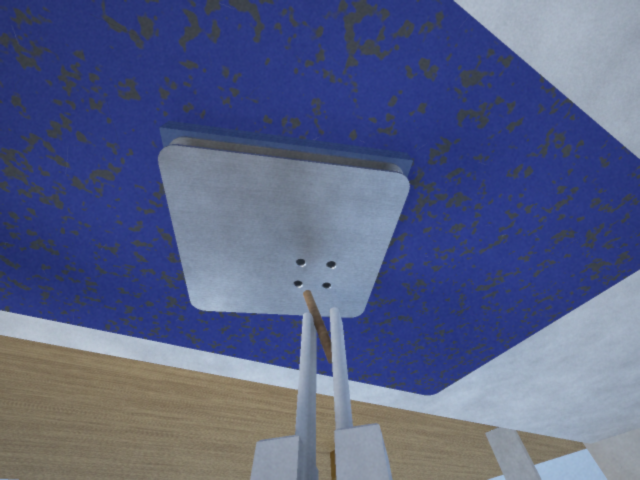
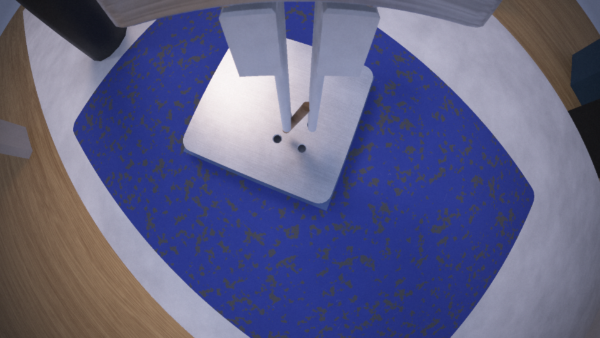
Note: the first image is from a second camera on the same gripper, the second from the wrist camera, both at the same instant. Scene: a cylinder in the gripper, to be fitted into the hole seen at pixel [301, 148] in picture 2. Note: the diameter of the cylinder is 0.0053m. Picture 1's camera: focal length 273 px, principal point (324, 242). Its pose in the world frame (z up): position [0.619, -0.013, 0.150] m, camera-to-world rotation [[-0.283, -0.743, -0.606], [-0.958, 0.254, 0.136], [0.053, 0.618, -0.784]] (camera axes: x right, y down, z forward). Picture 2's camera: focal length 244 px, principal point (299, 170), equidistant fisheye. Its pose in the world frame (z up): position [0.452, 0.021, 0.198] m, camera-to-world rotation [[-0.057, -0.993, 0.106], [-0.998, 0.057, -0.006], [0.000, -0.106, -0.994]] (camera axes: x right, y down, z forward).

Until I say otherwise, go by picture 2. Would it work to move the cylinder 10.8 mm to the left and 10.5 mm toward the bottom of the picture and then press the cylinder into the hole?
Not yet. That move goes the wrong way. Swing the cylinder's rear end 16 degrees to the left, pivoting on its tip. Shift the cylinder 10.8 mm to the right and 10.5 mm toward the bottom of the picture. Then push it straight in.
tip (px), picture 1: (306, 293)
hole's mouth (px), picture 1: (326, 286)
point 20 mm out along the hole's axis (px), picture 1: (328, 310)
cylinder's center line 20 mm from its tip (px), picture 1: (316, 317)
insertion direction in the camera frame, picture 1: [-0.05, -0.62, 0.78]
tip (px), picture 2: (286, 129)
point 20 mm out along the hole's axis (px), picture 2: (302, 142)
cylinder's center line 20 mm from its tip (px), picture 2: (293, 121)
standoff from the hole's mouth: 12.2 mm
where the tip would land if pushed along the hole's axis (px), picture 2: (287, 134)
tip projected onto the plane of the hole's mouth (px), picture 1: (306, 278)
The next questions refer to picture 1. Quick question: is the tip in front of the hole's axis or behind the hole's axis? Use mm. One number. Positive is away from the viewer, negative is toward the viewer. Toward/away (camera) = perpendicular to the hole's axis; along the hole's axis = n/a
-7.9
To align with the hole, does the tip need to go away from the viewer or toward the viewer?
away
